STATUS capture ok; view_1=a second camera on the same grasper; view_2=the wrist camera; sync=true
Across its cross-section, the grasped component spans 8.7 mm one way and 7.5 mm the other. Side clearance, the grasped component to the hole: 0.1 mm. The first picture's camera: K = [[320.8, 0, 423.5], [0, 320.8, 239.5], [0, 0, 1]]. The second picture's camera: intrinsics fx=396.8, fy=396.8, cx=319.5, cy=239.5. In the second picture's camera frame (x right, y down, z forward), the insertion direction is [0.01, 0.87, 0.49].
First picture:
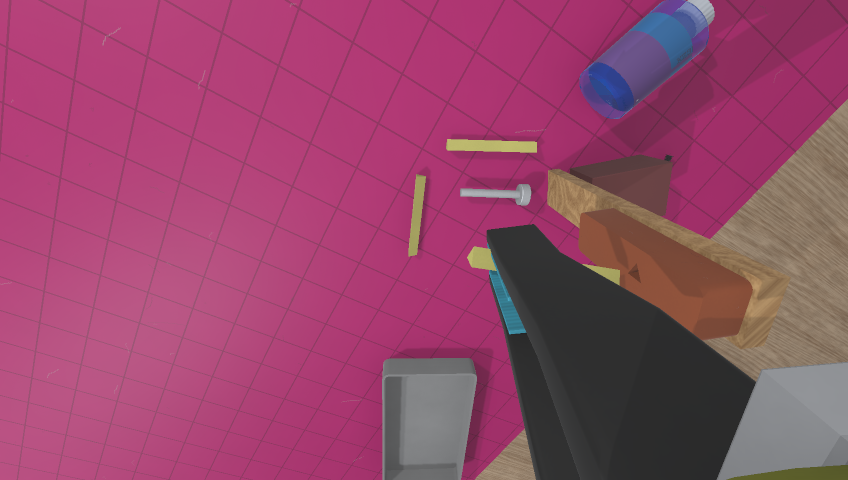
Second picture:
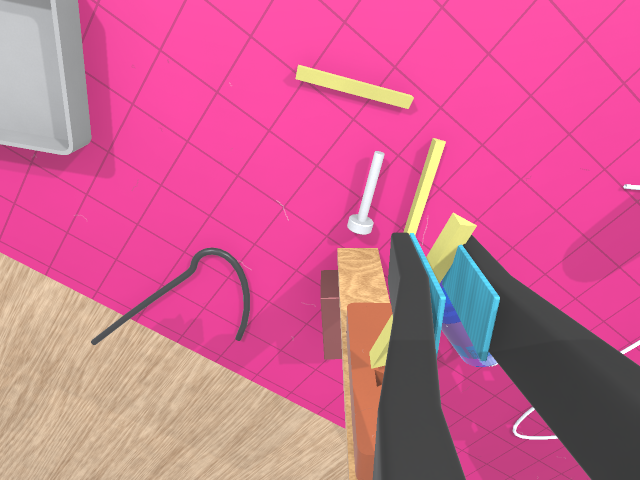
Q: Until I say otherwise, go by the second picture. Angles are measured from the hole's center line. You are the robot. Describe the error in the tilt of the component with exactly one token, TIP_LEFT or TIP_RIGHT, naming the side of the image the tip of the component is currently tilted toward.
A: TIP_LEFT
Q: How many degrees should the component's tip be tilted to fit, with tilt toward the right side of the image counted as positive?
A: 20°
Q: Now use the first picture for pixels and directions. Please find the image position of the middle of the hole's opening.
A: (635, 273)
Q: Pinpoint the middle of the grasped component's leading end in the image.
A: (615, 279)
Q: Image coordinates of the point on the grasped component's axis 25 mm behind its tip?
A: (566, 271)
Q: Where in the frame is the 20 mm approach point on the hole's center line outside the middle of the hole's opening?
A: (591, 280)
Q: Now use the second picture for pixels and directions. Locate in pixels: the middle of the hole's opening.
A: (381, 378)
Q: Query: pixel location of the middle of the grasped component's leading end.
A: (375, 361)
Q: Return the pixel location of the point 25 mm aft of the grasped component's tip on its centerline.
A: (402, 318)
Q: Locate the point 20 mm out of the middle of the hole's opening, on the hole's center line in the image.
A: (385, 342)
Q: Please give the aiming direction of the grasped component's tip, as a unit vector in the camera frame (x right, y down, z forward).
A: [-0.34, 0.81, 0.49]
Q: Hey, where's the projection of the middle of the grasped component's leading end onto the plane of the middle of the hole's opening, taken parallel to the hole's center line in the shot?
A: (374, 375)
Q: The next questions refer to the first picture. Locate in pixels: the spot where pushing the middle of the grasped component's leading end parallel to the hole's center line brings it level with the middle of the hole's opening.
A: (632, 276)
